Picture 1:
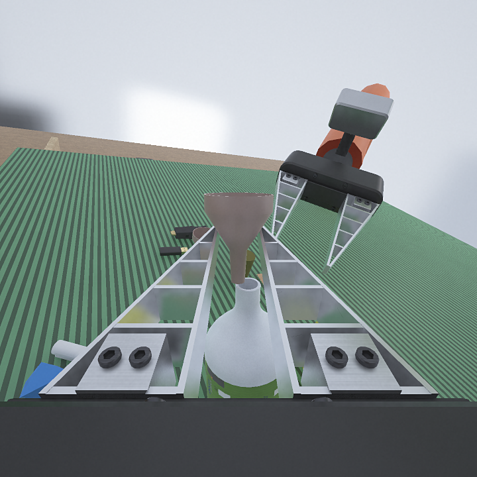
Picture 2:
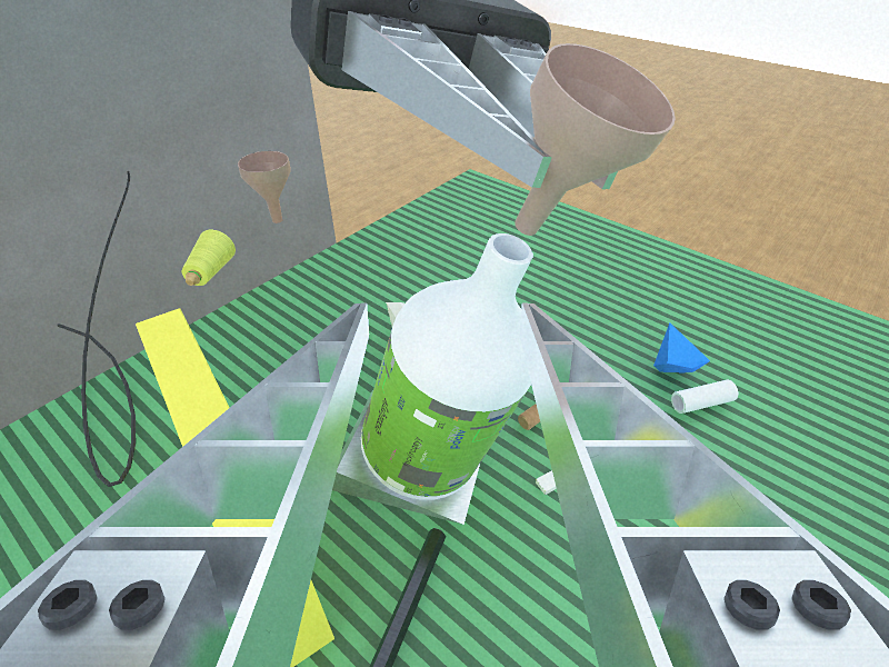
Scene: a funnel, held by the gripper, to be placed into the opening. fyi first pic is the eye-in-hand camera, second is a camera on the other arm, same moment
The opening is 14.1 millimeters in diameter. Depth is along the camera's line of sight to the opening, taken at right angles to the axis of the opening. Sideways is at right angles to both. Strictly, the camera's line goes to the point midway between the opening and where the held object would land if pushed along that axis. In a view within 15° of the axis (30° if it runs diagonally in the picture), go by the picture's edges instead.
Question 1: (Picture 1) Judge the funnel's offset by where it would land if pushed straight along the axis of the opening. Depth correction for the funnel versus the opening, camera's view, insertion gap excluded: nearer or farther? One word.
farther
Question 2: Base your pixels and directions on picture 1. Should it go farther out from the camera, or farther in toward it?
Farther out from the camera, 6 mm.
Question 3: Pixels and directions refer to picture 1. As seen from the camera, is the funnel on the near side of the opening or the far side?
near
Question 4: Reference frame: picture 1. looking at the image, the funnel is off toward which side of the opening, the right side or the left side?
the left side
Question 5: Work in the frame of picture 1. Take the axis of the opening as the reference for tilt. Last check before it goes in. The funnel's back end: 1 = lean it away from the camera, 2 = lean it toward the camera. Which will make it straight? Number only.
2
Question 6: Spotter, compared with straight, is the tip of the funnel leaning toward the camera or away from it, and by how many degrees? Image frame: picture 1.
Toward the camera, 8°
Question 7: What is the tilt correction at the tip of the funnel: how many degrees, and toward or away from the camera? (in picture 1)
8° away from the camera
